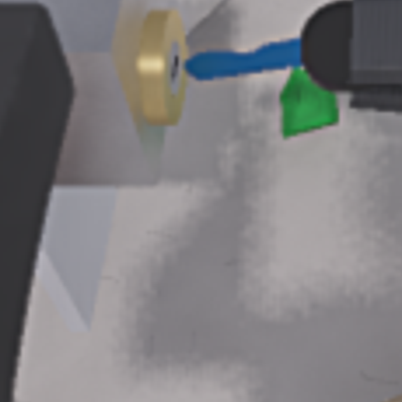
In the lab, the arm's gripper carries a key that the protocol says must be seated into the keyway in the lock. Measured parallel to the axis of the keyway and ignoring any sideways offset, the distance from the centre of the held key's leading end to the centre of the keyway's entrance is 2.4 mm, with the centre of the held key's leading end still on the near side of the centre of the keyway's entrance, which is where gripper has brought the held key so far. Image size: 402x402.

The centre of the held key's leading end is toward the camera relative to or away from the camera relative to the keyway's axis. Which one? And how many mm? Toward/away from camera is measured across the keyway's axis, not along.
Can't tell exactly from this view: probably between 7.0 mm toward and 8.0 mm away. A closer look or another angle would help.
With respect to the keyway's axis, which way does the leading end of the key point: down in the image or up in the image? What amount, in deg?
Down, 8 degrees
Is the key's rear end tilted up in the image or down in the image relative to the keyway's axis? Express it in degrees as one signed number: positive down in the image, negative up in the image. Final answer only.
-8
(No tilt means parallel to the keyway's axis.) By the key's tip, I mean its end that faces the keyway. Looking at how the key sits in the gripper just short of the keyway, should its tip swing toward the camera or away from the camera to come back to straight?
Its tip should swing 9° toward the camera.
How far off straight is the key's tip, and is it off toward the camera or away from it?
9°, away from the camera
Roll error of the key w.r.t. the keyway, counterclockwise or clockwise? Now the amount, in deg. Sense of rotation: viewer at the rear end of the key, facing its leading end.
Can't tell exactly from this view: somewhere between 3 degrees counterclockwise and 59 degrees counterclockwise. I'd look again from closer, or from another side.
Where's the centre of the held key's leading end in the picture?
(185, 67)
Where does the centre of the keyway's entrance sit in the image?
(175, 67)
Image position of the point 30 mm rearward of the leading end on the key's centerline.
(316, 49)
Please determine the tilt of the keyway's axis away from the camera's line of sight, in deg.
78 degrees
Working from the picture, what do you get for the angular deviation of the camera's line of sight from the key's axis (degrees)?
70 degrees
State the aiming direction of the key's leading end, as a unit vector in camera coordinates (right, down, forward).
[-0.97, 0.14, 0.18]
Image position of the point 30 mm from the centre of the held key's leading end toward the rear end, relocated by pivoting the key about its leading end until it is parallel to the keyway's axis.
(320, 67)
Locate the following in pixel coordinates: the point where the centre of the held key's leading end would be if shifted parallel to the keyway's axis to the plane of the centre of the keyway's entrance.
(175, 67)
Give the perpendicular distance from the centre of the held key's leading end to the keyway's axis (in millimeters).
0.1 mm
